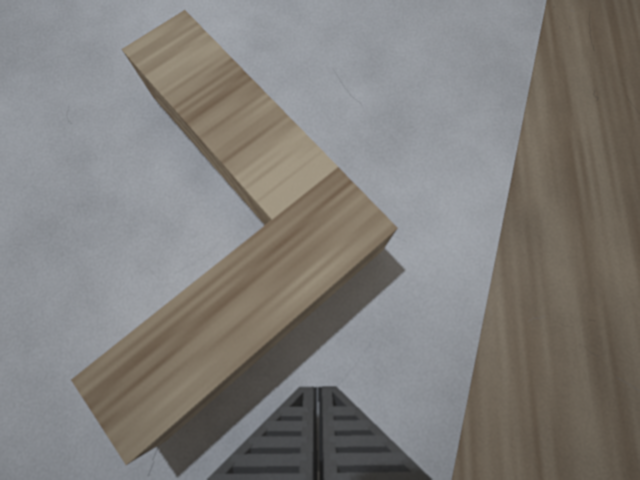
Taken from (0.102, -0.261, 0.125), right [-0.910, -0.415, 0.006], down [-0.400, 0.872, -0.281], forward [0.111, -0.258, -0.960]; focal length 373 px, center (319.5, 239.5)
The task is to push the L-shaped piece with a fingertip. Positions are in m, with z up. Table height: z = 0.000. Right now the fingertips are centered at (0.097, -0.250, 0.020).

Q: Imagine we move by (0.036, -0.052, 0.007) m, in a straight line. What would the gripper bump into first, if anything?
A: The L-shaped piece
